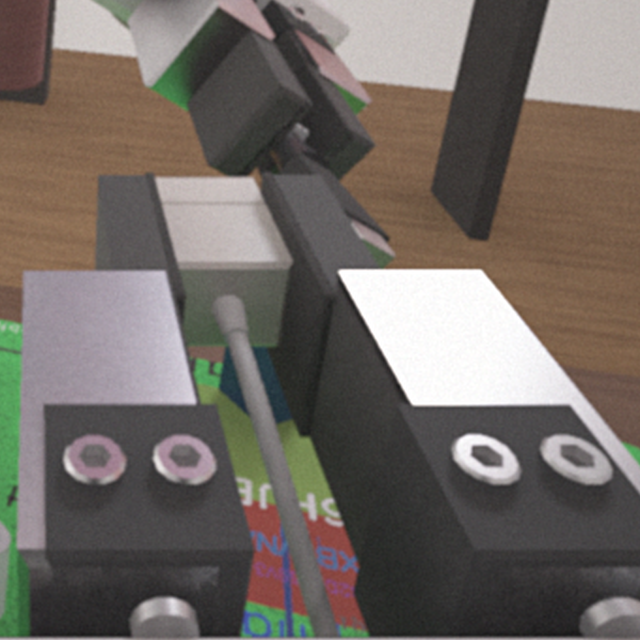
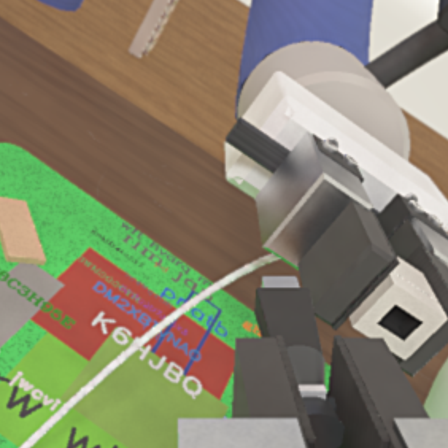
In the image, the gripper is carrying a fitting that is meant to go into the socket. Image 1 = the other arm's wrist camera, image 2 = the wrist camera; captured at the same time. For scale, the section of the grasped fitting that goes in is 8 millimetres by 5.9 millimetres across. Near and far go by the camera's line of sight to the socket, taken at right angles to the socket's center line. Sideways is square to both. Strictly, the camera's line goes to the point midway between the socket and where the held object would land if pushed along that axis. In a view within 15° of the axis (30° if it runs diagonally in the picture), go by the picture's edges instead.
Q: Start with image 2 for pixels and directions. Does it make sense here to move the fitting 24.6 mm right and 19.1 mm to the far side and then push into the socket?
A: No. Tilt the fitting's back end 3 degrees to the near side, pivoting on its tip. Roll it 33 degrees clockwise, as seen from its back end. Then make that move, and push it straight in.
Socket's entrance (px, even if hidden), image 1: (197, 216)
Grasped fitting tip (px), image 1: (368, 259)
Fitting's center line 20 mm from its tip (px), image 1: (324, 199)
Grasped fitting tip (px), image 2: (278, 286)
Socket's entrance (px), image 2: (399, 322)
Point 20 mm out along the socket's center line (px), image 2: (421, 371)
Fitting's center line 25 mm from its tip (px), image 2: (293, 348)
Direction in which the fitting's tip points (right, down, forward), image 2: [0.02, -0.50, 0.87]
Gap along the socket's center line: 0.4 mm
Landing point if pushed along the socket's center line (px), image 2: (278, 286)
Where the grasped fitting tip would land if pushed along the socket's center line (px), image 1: (369, 260)
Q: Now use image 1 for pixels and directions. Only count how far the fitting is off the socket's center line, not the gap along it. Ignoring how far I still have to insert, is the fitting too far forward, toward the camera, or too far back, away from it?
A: It's too far back.
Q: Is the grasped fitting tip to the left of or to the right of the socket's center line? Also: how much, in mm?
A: 22.3 mm right
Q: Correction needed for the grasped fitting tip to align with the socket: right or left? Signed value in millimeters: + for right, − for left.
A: -22.3
